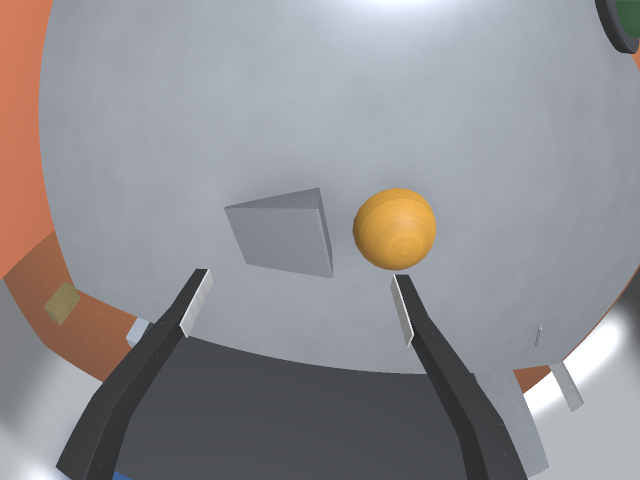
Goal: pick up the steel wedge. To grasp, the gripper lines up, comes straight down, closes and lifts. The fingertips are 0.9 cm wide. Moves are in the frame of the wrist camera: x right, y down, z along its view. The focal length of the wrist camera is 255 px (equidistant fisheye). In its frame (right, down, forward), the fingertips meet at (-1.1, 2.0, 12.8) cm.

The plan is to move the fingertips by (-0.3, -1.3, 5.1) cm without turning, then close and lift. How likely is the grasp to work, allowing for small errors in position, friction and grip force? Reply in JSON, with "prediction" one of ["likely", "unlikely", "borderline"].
{"prediction": "unlikely"}

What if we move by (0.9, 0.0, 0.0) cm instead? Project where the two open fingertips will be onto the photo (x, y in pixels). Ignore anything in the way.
(226, 276) and (407, 280)

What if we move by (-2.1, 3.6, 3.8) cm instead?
(209, 317) and (343, 324)

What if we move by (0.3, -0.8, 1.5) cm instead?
(226, 259) and (390, 263)

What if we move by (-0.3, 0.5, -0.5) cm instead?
(203, 286) and (387, 292)

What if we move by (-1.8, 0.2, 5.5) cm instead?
(218, 268) and (346, 272)

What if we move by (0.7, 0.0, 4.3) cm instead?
(245, 268) and (383, 271)

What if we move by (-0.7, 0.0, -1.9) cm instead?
(183, 280) and (388, 287)

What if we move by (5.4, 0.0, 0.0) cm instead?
(310, 278) and (476, 276)
